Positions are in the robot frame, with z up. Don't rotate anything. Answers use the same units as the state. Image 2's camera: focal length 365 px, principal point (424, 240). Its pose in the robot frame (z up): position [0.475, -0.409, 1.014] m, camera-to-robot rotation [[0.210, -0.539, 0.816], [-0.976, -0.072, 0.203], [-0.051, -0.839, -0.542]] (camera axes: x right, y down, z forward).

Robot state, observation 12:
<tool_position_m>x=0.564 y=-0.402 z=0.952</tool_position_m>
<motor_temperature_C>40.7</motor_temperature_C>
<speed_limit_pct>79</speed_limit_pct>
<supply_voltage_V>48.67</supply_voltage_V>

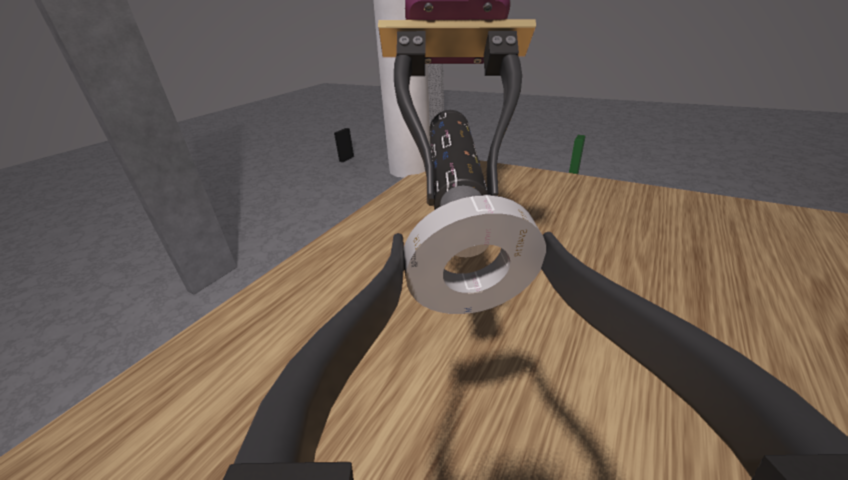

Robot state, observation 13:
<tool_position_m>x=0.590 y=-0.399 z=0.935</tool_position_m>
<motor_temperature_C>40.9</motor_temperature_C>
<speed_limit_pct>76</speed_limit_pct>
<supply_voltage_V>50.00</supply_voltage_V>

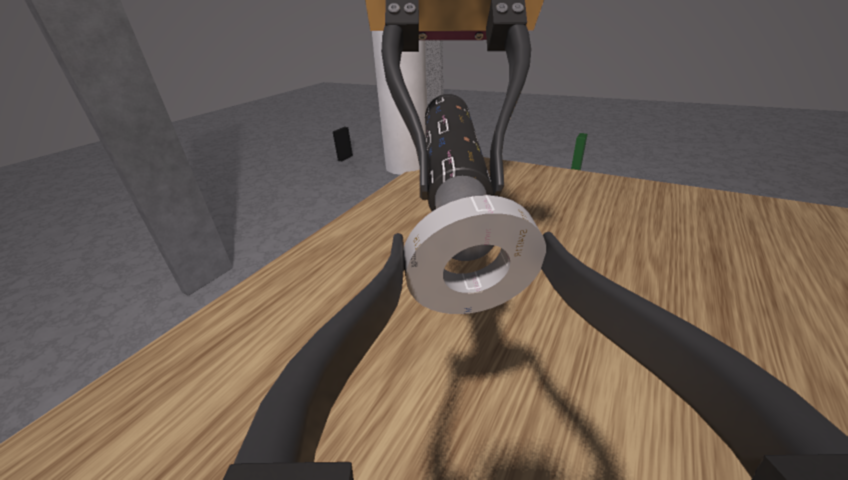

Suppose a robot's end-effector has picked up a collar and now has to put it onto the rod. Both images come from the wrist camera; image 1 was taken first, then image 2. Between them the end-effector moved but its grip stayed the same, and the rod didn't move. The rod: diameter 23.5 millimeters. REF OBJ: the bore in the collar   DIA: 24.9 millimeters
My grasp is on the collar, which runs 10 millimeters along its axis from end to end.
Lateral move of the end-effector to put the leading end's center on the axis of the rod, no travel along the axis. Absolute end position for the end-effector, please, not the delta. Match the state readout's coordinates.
x=0.590 y=-0.399 z=0.935
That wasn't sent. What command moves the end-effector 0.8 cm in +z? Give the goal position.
x=0.590 y=-0.399 z=0.943
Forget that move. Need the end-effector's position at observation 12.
x=0.564 y=-0.402 z=0.952
